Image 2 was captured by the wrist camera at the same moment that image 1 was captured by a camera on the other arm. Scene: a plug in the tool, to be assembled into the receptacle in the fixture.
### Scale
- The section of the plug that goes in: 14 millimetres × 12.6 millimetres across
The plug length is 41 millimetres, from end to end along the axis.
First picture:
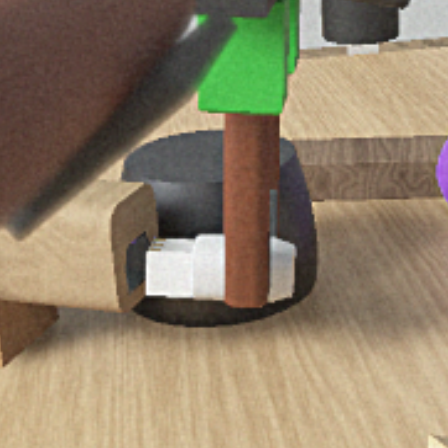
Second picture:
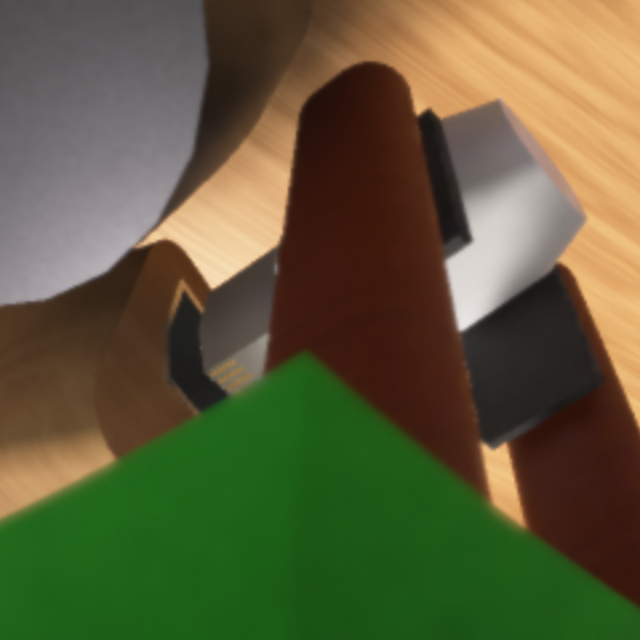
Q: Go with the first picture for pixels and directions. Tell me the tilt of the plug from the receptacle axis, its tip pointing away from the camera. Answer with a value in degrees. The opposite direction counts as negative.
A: -15

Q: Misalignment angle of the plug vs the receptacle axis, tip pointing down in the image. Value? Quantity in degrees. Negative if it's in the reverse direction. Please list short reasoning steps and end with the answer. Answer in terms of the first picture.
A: Tip at (150, 264)
30 mm back along its center line: (255, 268)
If it were straight, that would be at (248, 273)
The difference has a component of 5.1 px up in the image
At about 3.55 px/mm, that's 5.1 / 3.55 = 1.4 mm
Its tail end leans asin(1.4 / 30) = 3° that way, so its tip points down in the image
Final answer: 3

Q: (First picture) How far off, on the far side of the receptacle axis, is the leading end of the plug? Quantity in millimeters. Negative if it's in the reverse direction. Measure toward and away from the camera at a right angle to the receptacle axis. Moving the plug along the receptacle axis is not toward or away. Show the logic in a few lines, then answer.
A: The first picture: tip at (150, 264), receptacle at (138, 261)
The second picture: tip at (241, 363), receptacle at (203, 366)
Let g be the gap along the axis, d the offset away from the first picture's camera, and s the offset downward in the first picture
s ≈ 0.6 mm
In the first picture it looks 3.5 mm out along the axis: 0.9 g + 0.44 d = 3.5
In the second picture it looks 0.8 mm across the axis (down is positive): -0.98 d - 0.19 s = 0.8
Solving: g = 4.3 mm, d = -0.9 mm
Final answer: -0.9

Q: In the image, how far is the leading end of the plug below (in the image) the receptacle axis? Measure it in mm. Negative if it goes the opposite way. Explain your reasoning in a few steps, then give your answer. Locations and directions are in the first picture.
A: Tip at (150, 264), receptacle at (138, 261)
Gap along the axis ≈ 4.4 mm
Pushed straight in, it lands at (136, 263)
Its miss has a component of 2.1 px down in the image
Scale that way ≈ 3.48 px/mm
Offset = 2.1 / 3.48 = 0.6 mm
Final answer: 0.6
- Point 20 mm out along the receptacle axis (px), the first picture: (202, 267)
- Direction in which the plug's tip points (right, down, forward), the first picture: [-1.00, -0.04, 0.01]
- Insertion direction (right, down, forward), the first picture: [-0.96, -0.05, 0.27]
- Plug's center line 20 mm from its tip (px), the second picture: (379, 274)
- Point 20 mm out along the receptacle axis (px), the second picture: (362, 319)
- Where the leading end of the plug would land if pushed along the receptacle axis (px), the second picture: (209, 372)
